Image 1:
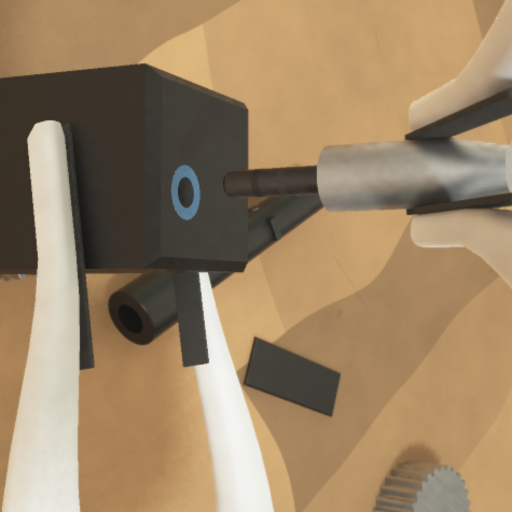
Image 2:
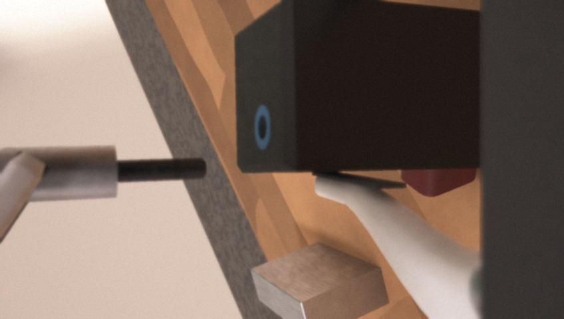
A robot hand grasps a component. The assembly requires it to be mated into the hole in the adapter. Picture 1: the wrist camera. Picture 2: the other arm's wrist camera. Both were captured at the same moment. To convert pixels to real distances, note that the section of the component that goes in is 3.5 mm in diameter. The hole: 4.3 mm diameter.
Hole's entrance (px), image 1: (185, 192)
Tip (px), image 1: (227, 184)
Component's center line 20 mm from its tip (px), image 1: (377, 176)
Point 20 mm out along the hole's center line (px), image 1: (321, 186)
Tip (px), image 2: (204, 168)
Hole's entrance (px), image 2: (262, 127)
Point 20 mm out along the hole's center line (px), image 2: (141, 126)
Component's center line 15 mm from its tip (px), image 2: (108, 171)
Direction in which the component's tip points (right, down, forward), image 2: [0.93, -0.03, 0.37]
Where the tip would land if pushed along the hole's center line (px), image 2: (263, 167)
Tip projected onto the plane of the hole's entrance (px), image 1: (158, 187)
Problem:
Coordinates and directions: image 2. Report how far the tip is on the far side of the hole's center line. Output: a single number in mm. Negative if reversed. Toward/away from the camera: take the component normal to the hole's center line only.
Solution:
-0.3
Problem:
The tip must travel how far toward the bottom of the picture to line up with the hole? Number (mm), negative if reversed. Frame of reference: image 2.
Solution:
-6.7
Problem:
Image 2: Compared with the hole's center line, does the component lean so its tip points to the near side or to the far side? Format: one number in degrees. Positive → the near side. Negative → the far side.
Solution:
0
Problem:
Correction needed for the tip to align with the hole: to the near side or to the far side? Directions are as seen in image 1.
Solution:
Far side
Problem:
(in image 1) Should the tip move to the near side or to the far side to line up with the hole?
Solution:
Far side
